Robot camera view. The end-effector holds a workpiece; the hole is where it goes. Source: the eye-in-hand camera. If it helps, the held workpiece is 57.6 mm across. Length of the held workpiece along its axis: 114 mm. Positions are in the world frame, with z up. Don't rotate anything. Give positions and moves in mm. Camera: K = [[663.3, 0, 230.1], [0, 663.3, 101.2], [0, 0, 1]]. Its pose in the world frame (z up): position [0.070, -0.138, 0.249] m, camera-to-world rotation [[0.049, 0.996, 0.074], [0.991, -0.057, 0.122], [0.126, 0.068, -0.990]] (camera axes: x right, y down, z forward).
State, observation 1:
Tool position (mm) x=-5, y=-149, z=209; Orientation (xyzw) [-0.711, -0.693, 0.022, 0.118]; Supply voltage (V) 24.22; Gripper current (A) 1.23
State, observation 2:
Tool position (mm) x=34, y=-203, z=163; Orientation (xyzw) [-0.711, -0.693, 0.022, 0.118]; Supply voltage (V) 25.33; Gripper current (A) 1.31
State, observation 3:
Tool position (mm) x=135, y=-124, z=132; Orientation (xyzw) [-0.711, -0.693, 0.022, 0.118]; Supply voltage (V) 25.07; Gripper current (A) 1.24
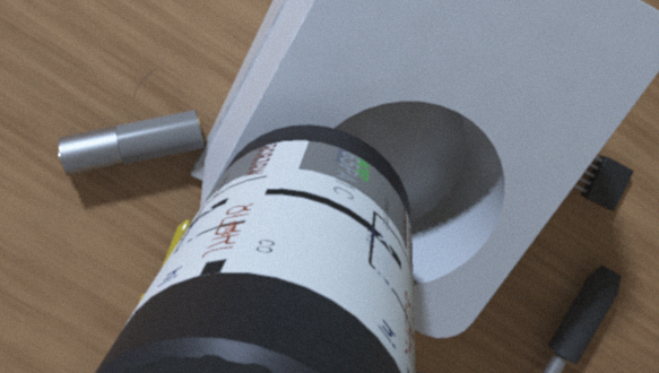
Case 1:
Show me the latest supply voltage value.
25.07 V

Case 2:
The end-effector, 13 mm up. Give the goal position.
x=135, y=-124, z=145
